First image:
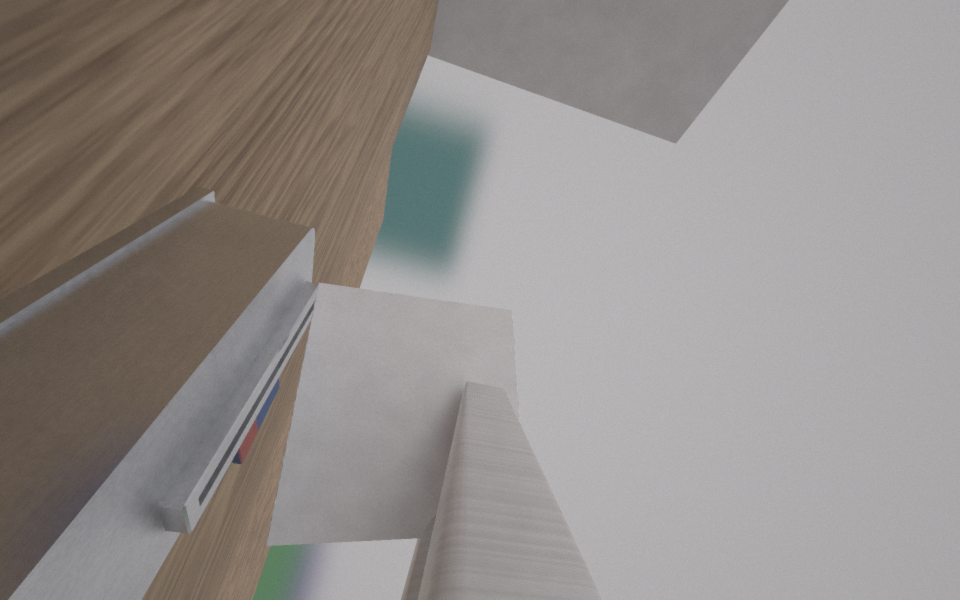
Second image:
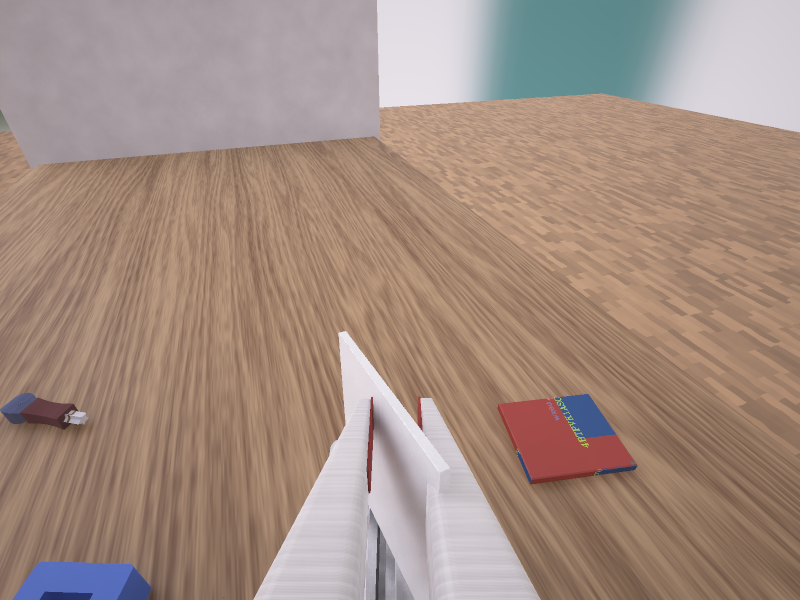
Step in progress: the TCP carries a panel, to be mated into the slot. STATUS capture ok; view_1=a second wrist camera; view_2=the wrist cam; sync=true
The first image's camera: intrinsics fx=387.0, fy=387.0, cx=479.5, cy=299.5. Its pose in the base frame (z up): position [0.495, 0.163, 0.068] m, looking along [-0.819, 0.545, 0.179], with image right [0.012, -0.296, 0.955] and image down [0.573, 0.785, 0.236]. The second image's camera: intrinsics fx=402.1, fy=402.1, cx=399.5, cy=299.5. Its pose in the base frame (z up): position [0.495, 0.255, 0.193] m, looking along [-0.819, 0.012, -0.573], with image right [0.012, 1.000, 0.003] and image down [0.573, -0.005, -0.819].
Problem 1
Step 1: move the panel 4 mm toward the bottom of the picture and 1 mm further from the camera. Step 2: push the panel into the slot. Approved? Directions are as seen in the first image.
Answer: No. That move goes the wrong way. Tilt the panel's back end 7 degrees toward the bottom of the picture and 6 degrees nearer to the camera, pivoting on its leading end. Roll it 26 degrees clockwise, as seen from its back end. Move the panel 4 mm toward the top of the picture and 1 mm further from the camera. Then guide it straight in.
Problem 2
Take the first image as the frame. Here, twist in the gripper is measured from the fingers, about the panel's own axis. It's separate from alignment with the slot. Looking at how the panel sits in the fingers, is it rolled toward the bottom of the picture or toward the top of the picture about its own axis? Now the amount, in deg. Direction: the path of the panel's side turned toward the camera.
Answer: down, 26 degrees
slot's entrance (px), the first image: (273, 375)
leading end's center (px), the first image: (296, 395)
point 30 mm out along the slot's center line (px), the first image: (387, 397)
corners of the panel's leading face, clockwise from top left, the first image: (318, 282), (318, 287), (267, 544), (265, 545)
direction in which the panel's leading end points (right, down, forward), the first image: [-0.94, -0.14, -0.31]
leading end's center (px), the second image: (385, 530)
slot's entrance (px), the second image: (381, 529)
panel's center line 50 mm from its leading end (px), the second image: (382, 420)
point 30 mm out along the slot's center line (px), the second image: (379, 484)
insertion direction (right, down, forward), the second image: [0.00, 0.82, 0.57]
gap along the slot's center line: 7 mm
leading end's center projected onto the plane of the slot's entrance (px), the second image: (385, 540)
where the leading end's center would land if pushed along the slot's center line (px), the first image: (266, 389)
